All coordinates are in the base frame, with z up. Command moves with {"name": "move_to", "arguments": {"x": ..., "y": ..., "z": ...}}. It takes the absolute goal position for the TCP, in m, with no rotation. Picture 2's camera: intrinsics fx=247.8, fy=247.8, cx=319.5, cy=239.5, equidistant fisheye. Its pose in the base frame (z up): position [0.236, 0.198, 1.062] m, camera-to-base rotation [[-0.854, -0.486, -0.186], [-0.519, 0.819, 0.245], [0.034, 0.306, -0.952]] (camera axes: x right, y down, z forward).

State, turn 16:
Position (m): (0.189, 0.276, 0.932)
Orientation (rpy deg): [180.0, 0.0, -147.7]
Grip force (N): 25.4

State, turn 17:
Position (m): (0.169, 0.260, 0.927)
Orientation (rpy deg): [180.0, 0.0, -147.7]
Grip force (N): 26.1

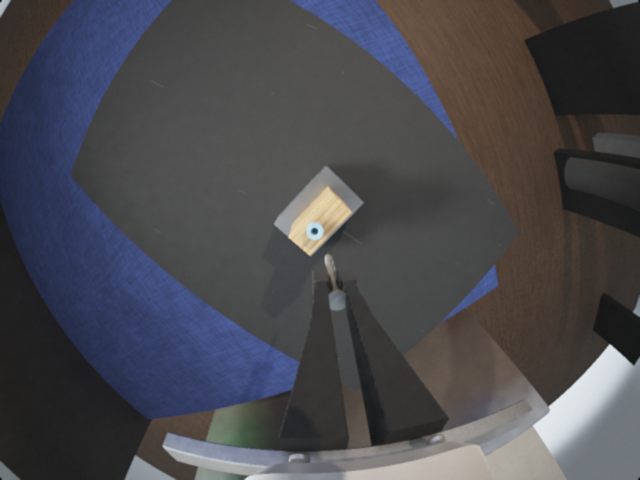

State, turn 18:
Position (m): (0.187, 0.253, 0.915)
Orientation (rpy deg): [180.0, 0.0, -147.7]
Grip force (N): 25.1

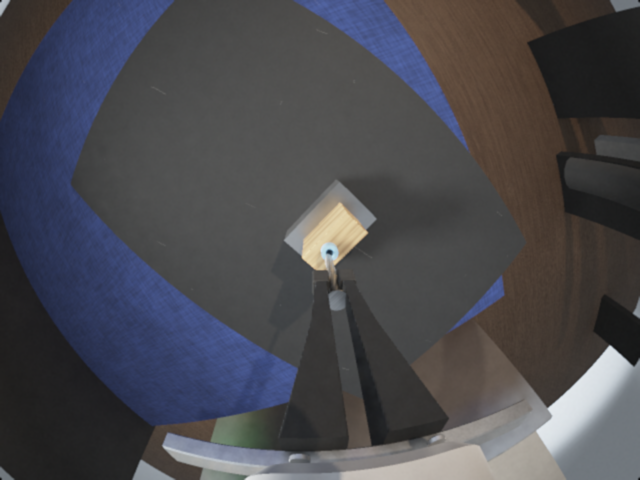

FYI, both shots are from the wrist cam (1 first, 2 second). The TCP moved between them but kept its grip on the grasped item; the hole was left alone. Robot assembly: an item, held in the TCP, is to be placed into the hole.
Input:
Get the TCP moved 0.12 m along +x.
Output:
{"name": "move_to", "arguments": {"x": 0.307, "y": 0.253, "z": 0.915}}

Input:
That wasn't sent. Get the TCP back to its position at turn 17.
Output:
{"name": "move_to", "arguments": {"x": 0.169, "y": 0.260, "z": 0.927}}
